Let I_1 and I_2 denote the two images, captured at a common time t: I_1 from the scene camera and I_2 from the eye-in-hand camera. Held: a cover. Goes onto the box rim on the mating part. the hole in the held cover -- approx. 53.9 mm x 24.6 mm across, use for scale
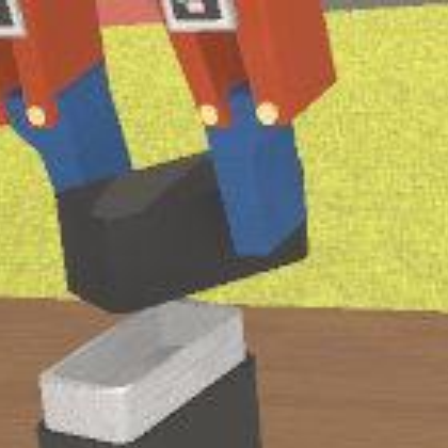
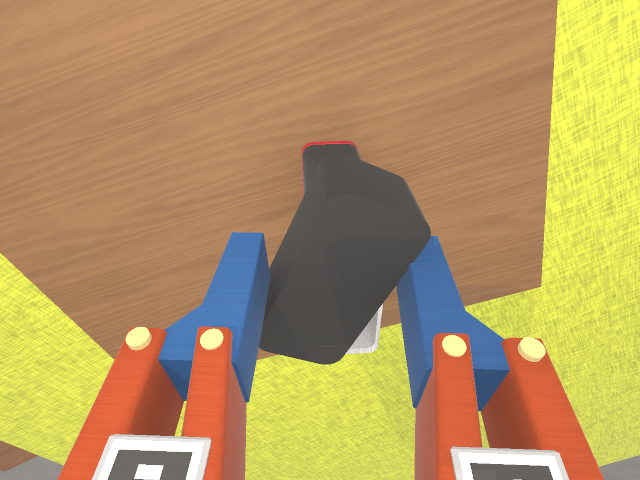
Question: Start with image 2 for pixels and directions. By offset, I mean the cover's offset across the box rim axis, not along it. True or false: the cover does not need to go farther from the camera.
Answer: False
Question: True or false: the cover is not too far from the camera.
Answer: True
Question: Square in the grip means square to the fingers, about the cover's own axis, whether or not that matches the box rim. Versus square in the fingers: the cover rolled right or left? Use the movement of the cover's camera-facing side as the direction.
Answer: Right
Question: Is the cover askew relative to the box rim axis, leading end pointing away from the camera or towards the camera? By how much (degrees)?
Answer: Away, 1 degree
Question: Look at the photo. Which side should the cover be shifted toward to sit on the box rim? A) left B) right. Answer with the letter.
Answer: B
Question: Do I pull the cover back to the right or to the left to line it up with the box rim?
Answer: right
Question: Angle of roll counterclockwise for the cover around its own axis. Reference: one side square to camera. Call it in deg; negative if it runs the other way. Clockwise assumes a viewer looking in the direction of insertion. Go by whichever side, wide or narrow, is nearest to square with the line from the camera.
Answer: -31
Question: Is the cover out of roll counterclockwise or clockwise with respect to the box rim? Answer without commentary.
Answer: Clockwise
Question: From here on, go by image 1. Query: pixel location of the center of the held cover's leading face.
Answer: [189, 272]
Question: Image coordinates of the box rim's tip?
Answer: [142, 342]
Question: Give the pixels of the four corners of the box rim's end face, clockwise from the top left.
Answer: [32, 379], [162, 294], [247, 308], [120, 396]
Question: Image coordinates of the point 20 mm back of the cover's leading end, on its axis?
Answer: [180, 189]
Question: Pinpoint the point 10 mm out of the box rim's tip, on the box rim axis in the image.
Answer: [138, 300]
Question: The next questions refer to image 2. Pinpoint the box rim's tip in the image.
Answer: [350, 308]
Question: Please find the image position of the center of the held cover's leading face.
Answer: [328, 242]
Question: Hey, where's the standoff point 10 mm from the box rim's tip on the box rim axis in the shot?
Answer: [354, 330]
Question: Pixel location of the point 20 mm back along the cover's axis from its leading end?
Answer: [334, 287]
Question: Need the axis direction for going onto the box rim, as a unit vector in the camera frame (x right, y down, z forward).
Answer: [-0.07, -0.59, 0.80]
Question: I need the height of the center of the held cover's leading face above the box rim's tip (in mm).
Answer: 3.3 mm
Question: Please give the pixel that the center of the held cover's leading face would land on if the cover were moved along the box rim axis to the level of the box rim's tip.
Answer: [327, 236]
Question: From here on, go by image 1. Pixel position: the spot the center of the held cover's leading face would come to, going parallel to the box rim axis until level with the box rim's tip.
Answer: [190, 285]
